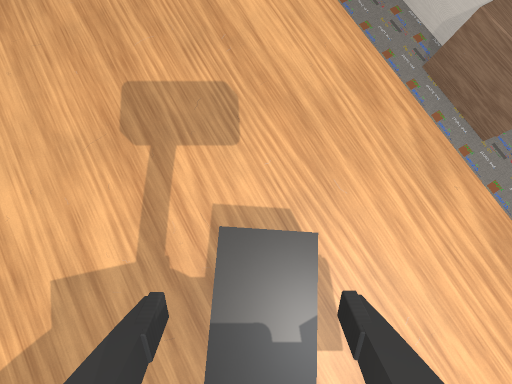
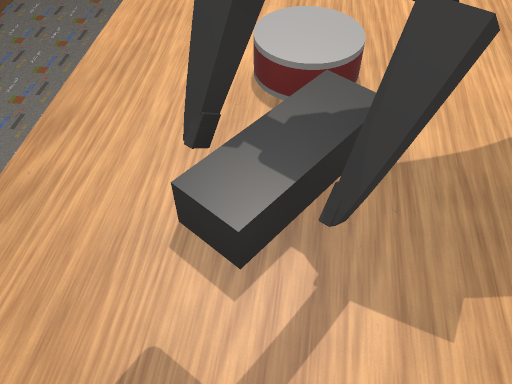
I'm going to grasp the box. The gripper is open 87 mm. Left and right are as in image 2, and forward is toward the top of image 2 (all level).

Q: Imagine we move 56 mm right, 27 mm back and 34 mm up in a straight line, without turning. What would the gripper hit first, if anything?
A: The box
